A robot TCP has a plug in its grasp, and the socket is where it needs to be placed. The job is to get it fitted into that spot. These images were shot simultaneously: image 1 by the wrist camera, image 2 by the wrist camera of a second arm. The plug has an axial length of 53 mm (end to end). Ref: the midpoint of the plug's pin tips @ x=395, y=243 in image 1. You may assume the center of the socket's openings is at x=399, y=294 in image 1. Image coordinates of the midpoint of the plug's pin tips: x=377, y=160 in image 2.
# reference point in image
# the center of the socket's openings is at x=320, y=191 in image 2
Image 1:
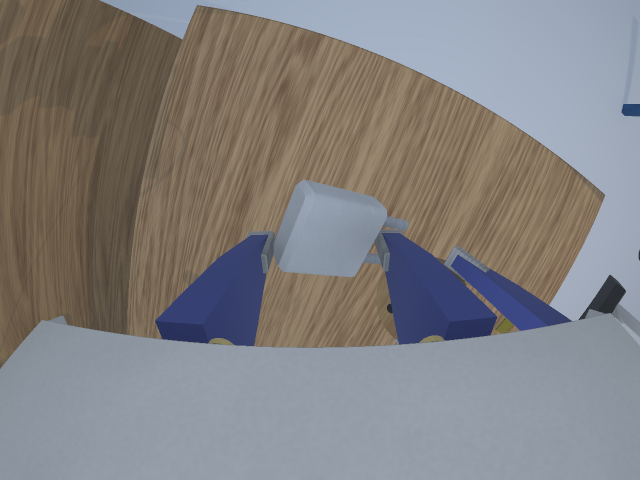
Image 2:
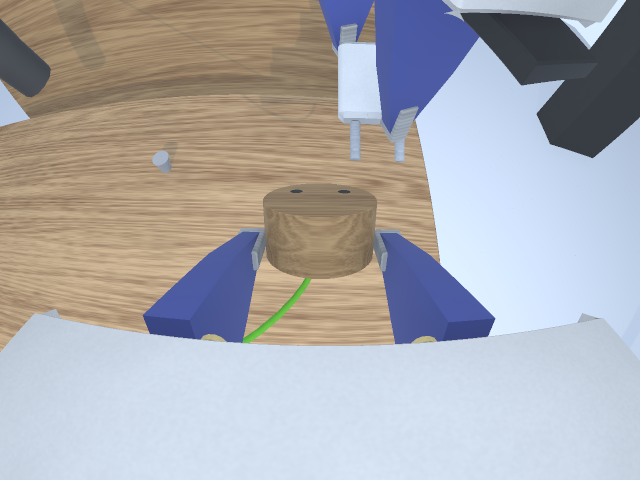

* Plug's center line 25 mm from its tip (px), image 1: x=350, y=235
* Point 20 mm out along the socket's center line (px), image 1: x=375, y=301
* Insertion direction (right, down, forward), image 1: [0.72, -0.03, 0.69]
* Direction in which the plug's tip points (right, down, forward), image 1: [0.86, 0.12, 0.49]
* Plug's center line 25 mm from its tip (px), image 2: x=377, y=104
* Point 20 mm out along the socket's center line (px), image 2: x=320, y=141
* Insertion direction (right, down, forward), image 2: [-0.01, 0.91, 0.42]
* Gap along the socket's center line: 11.2 mm
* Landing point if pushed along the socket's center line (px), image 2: x=376, y=186
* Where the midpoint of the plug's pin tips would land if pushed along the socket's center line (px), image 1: x=408, y=242
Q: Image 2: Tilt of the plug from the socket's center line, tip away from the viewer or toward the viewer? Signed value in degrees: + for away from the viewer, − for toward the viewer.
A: -17
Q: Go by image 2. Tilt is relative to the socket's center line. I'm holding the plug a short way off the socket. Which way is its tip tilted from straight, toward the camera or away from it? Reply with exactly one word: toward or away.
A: toward
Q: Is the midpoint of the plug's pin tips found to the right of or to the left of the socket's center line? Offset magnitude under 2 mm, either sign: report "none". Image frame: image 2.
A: Right
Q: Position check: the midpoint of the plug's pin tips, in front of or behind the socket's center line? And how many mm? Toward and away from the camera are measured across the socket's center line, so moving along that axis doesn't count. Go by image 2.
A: 12.0 mm behind
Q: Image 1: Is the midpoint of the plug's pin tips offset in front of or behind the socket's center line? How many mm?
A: 10.5 mm in front
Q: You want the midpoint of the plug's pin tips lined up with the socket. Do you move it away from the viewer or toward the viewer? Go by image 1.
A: Away
